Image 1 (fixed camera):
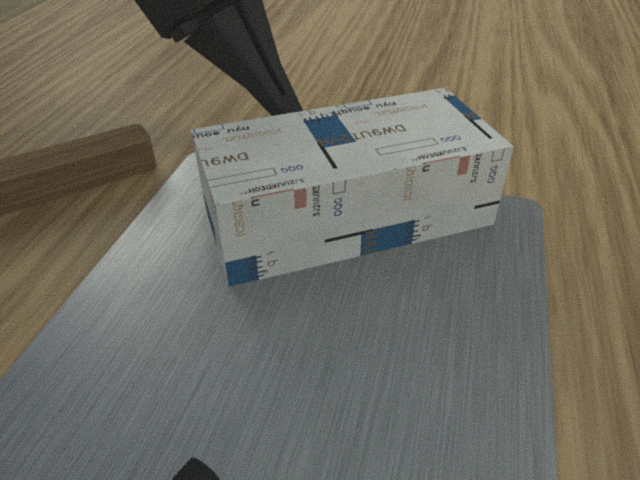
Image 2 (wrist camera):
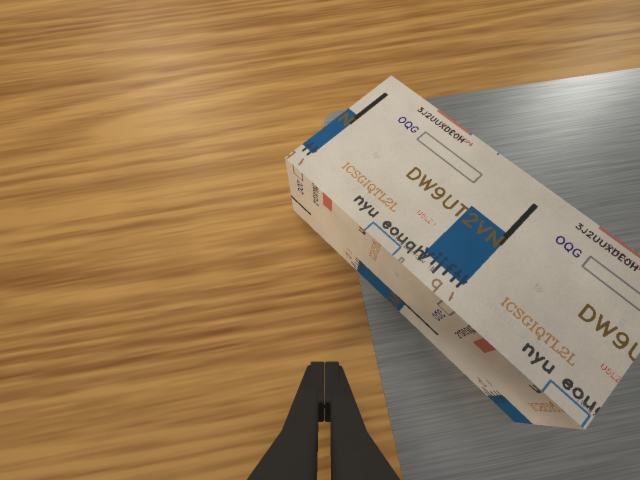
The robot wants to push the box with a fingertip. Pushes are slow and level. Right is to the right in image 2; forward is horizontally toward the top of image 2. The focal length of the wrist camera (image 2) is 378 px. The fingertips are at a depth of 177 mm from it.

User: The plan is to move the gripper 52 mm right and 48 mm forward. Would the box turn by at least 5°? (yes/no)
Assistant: no

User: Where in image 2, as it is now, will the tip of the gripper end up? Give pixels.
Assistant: (423, 271)

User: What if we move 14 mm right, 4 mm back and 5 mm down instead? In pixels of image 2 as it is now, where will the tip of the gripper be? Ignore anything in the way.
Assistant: (354, 379)

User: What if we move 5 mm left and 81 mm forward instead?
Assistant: (315, 215)
